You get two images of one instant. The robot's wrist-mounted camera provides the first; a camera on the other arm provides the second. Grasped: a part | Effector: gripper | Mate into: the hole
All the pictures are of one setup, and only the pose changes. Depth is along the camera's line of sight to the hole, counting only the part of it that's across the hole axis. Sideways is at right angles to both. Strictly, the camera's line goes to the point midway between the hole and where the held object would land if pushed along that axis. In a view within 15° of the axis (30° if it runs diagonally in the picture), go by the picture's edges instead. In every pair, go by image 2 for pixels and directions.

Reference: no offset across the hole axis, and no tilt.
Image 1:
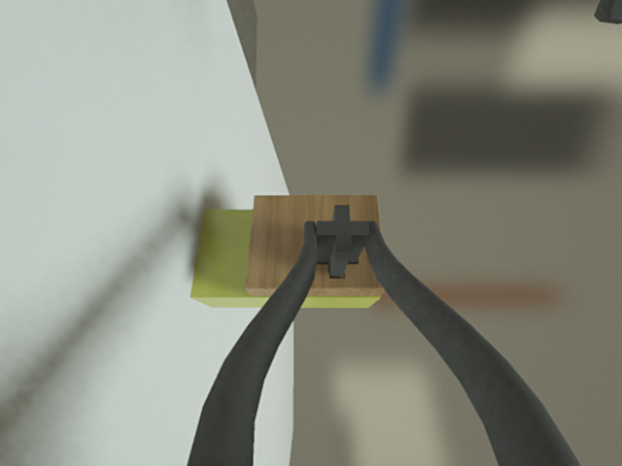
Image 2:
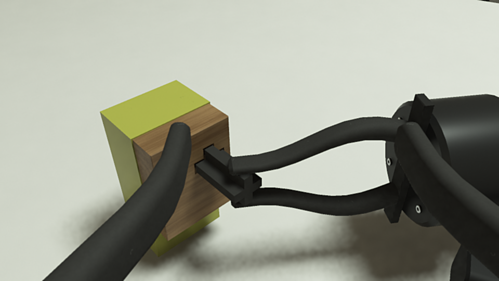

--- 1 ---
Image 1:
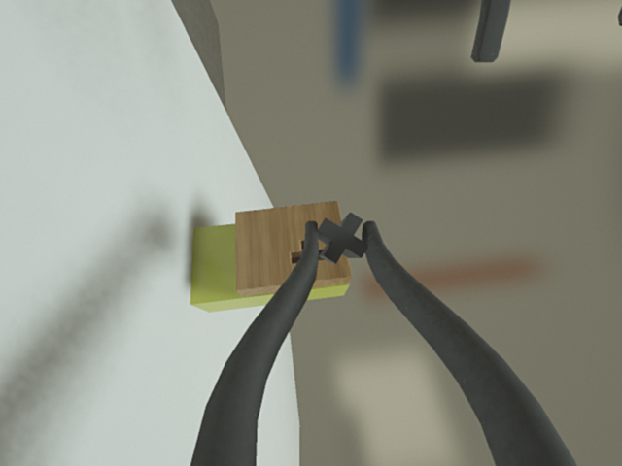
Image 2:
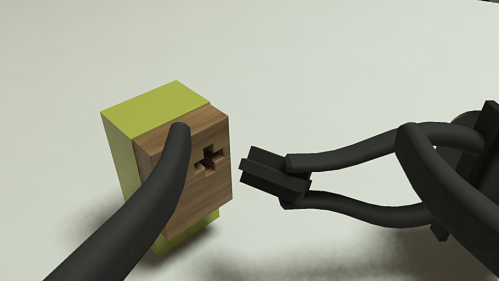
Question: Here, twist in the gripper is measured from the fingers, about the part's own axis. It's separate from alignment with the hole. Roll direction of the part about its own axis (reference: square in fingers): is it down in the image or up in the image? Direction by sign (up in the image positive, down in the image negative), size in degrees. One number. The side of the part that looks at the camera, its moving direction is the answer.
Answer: +32

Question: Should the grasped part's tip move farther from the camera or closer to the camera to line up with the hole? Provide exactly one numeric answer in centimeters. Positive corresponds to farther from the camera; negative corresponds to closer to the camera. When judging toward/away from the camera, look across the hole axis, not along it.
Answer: +0.88

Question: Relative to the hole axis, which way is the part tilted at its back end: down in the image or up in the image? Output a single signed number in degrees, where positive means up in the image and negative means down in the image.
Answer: +14

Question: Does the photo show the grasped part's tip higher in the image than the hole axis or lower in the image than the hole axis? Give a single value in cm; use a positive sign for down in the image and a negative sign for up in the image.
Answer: -1.20
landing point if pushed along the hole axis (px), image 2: (214, 139)
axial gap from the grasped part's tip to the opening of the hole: 3.06 cm

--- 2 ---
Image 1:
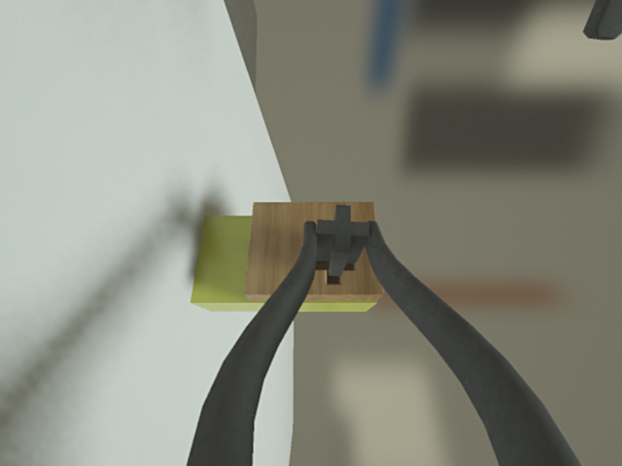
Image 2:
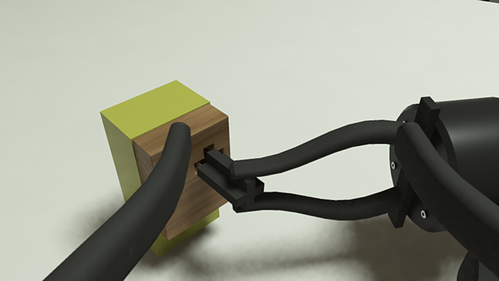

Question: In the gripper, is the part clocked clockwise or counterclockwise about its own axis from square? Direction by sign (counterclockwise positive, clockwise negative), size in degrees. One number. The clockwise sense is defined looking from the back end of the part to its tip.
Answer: -4

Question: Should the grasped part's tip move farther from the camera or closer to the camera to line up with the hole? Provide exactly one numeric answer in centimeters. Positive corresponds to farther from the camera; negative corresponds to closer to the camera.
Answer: +0.23

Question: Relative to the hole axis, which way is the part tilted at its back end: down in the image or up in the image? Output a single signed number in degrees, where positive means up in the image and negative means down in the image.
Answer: 0

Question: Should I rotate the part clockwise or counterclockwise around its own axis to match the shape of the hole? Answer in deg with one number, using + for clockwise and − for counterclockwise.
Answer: -4

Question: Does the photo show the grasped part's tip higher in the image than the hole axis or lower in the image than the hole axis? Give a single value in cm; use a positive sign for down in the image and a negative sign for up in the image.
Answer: +0.13
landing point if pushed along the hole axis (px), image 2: (206, 160)
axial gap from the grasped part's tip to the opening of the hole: 0.46 cm

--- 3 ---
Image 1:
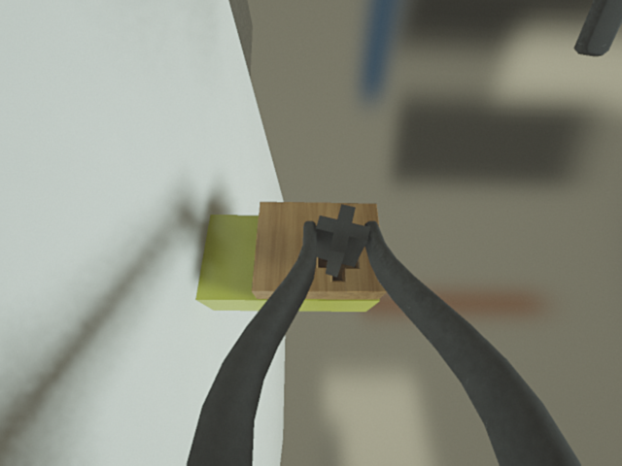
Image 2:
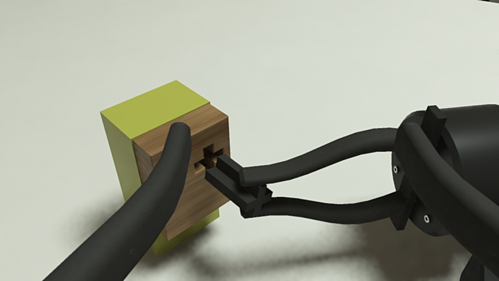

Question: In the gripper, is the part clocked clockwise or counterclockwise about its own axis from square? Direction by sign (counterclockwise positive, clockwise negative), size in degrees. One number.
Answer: -15

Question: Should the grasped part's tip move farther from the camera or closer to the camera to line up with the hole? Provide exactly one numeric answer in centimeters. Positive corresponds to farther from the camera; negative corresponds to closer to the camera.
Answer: -0.20

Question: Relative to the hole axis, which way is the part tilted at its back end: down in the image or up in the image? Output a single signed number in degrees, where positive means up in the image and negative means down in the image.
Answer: 0

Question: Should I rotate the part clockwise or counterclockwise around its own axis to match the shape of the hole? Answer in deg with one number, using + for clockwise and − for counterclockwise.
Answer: -15

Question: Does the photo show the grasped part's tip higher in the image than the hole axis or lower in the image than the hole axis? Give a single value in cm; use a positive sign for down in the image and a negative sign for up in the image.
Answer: +0.11
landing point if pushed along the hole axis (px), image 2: (210, 163)
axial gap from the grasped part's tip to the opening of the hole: 0.84 cm

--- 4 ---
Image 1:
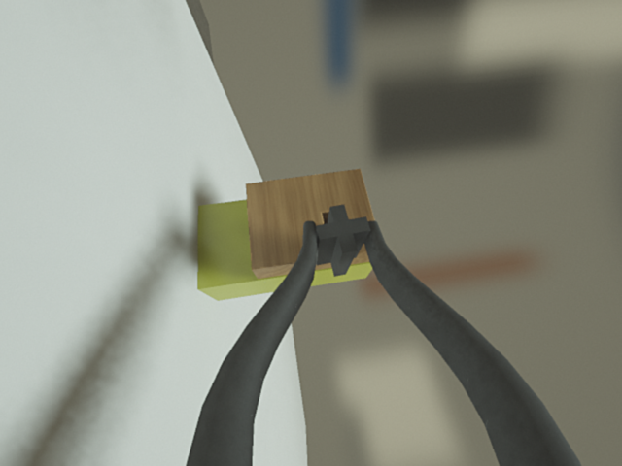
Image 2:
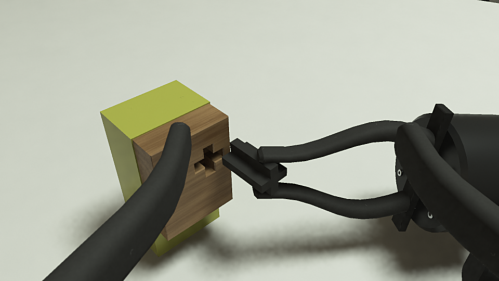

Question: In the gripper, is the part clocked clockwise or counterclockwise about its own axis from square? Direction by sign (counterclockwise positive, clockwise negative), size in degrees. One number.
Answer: +12

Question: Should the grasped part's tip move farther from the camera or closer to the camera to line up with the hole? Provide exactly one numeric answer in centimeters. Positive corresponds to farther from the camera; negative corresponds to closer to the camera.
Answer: -1.16

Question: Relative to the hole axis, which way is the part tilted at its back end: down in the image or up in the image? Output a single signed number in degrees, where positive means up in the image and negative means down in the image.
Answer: +1

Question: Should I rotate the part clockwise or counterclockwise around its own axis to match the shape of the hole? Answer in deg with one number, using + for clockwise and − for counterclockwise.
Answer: +3

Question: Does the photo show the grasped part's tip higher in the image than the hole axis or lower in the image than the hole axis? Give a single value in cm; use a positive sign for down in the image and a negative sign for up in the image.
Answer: -1.36
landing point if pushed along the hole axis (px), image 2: (231, 150)
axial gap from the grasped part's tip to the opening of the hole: 0.35 cm
